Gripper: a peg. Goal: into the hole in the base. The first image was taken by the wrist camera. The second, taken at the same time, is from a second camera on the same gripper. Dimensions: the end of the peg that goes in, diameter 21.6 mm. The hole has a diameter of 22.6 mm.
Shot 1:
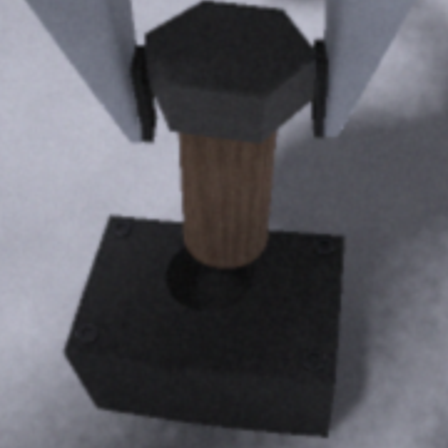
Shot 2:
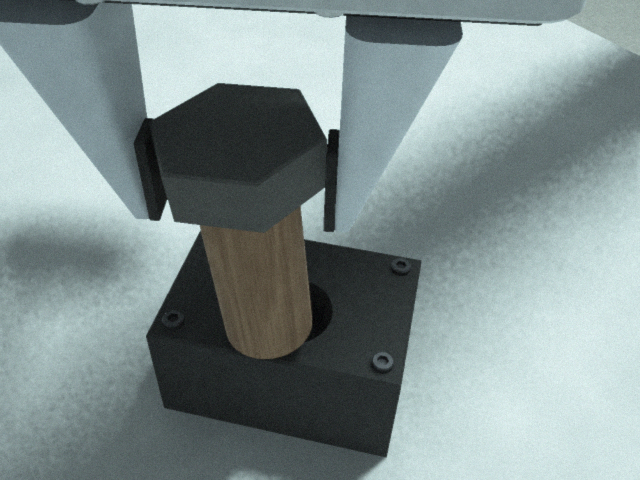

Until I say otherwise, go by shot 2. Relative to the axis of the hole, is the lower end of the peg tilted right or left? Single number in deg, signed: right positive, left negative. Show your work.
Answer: Lower end at (269, 326)
50 mm back along its center line: (242, 171)
If it were straight, that would be at (263, 170)
The difference has a component of 21.1 px left
At about 5.05 px/mm, that's 21.1 / 5.05 = 4.2 mm
Its back end leans asin(4.2 / 50) = 5° that way, so its lower end points right
So: 5

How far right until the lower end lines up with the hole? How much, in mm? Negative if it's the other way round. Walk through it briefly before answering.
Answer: Lower end at (269, 326), hole at (290, 309)
Gap along the axis ≈ 3.8 mm
Pushed straight in, it lands at (270, 335)
Its miss has a component of 20.7 px left
Scale that way ≈ 3.85 px/mm
Offset = 20.7 / 3.85 = 5.4 mm
So: 5.4

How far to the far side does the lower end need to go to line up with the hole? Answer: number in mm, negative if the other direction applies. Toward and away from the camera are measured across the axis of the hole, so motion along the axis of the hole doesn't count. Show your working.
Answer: Shot 2: lower end at (269, 326), hole at (290, 309)
Shot 1: lower end at (225, 236), hole at (209, 274)
Let g be the gap along the axis, d the offset away from shot 2's camera, and s the offset to the right in shot 2
s ≈ -5.4 mm
In shot 2 it looks -4.1 mm out along the axis: 0.63 g + 0.77 d + 0.02 s = -4.1
In shot 1 it looks 8.8 mm out along the axis: 0.58 g - 0.82 d + 0.03 s = 8.8
Solving: g = 3.8 mm, d = -8.3 mm
So: 8.3

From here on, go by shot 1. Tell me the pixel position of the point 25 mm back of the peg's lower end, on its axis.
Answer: (226, 169)

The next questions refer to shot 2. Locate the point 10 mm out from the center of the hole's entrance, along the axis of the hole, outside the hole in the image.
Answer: (290, 284)

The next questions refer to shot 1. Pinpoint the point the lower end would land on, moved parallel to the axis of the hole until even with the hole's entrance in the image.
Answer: (226, 245)

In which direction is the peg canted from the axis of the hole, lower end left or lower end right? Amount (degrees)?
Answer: 5° left

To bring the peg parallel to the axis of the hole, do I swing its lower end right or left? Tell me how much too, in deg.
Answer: 5° right
